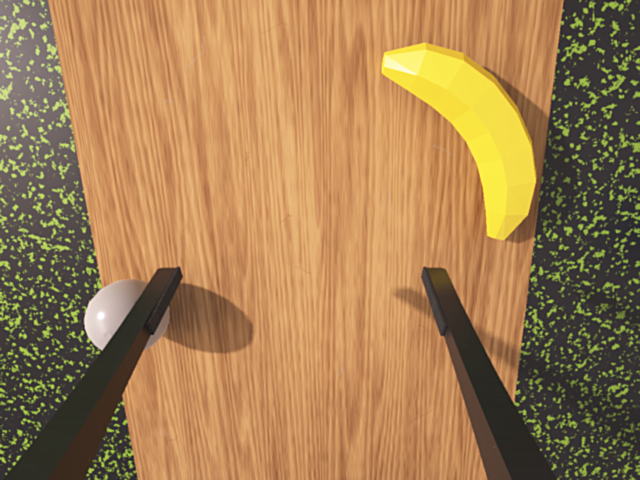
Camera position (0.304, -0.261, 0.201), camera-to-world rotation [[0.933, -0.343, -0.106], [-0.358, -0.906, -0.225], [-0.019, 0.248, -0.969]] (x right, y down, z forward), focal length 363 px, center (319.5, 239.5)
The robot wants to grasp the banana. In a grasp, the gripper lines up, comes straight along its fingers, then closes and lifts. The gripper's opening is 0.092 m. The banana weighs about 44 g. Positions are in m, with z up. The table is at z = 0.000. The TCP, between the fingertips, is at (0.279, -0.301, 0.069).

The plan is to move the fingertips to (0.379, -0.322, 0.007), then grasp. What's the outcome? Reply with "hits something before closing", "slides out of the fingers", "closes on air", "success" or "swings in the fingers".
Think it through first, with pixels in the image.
Open fingertips: (410, 205) and (585, 205)
Their height above the table: 0.007 m
Way in: clear.
The fingers overlap it by 0.012 m from their tips.
Width at the pads: 0.022 m
Once gripped, the pads press on it about 10° from head-on.
Weight: about 44 g
Center of mass: (480, 131)
The pads can hold that.
Answer: success

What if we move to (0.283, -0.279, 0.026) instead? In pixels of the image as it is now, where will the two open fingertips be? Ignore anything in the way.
(204, 199) and (394, 198)

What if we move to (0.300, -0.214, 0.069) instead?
(120, 13) and (405, 9)
